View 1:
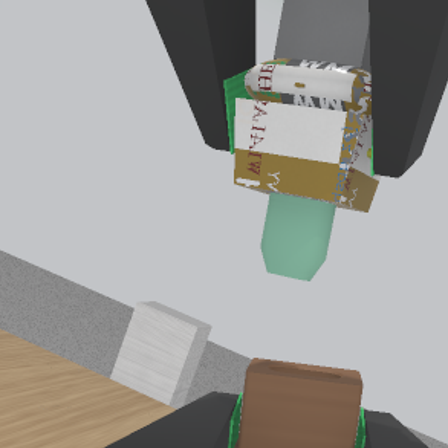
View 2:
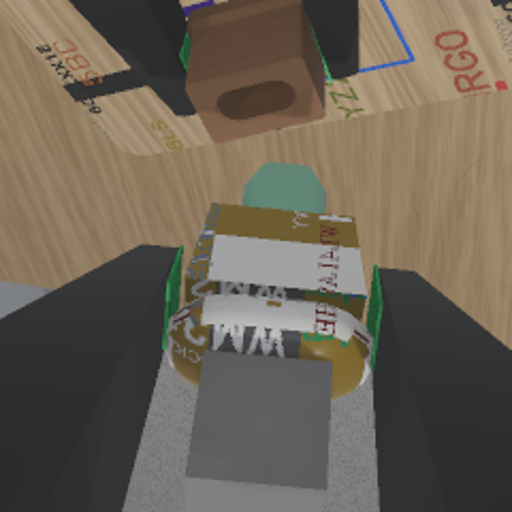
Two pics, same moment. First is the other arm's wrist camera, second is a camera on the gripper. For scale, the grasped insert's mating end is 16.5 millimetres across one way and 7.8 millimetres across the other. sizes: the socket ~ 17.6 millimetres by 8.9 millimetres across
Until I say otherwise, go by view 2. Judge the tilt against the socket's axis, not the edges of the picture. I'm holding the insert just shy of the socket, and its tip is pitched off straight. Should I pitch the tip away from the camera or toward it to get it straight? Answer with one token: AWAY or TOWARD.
AWAY
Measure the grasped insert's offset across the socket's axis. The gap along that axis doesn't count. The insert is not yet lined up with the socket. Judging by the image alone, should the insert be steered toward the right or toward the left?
Toward the left
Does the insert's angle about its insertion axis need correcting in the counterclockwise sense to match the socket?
Yes.
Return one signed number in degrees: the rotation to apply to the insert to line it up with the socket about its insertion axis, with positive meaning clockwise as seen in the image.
-23
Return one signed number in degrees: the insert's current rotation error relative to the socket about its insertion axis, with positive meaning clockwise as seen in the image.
23
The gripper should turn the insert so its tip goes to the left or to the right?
So the tip goes to the left.
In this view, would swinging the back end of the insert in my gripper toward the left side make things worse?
Yes
